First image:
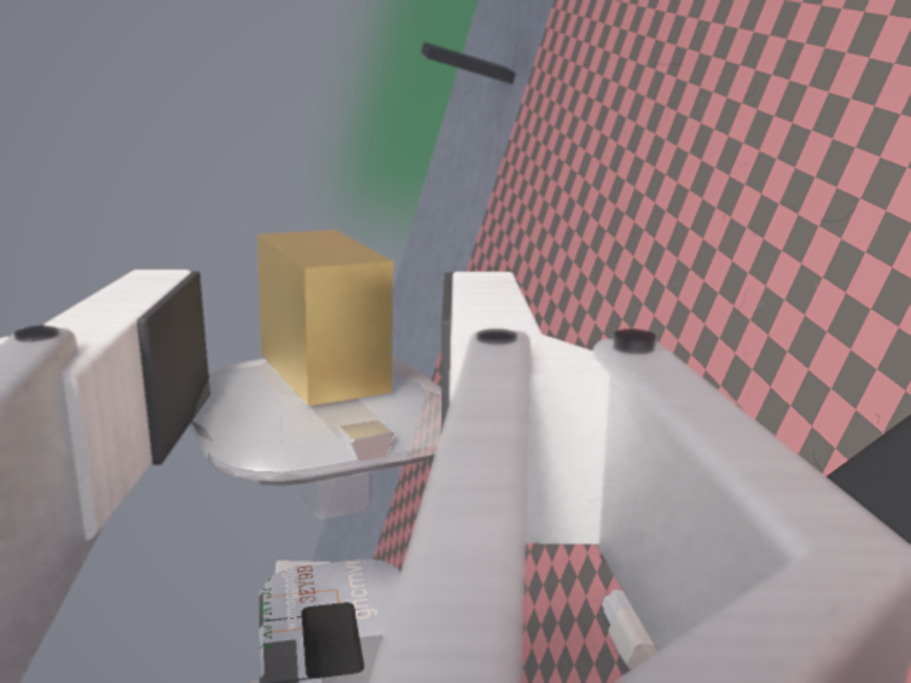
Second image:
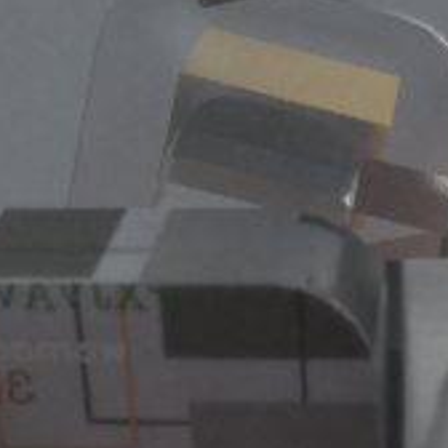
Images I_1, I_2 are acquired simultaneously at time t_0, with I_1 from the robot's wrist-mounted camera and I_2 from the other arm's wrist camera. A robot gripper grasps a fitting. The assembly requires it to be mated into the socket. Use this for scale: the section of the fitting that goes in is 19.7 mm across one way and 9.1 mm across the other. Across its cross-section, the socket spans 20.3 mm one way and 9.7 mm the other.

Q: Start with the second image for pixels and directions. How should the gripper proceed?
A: Roll the fitting 15° clockwise, as seen from its tail end. Then guide it straight in.
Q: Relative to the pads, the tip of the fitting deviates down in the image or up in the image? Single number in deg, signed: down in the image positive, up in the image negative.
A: -2
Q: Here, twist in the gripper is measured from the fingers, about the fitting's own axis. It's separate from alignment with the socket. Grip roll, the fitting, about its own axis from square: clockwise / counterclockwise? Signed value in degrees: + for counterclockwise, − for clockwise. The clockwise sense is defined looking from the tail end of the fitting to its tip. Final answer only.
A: 27
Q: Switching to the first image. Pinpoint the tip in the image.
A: (324, 488)
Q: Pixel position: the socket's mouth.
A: (331, 638)
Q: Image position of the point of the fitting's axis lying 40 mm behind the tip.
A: (321, 248)
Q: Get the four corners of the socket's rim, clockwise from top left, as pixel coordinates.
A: (300, 607), (353, 601), (365, 672), (305, 680)
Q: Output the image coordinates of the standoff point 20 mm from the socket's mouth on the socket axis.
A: (326, 536)
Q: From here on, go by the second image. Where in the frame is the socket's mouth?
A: (210, 338)
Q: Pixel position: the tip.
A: (249, 215)
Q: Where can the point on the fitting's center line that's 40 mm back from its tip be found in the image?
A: (291, 102)
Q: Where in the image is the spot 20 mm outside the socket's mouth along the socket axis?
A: (241, 248)
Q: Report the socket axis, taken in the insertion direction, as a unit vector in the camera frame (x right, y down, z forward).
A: [-0.07, 0.45, -0.89]
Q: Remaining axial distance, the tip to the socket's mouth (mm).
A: 28.6 mm
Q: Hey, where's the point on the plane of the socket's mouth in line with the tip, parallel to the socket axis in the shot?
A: (207, 338)
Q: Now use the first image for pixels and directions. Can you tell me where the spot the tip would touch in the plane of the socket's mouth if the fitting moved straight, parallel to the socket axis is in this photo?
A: (331, 637)
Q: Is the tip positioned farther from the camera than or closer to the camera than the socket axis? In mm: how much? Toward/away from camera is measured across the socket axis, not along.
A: Farther, 0.3 mm
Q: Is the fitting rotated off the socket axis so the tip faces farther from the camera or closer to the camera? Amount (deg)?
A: 0°
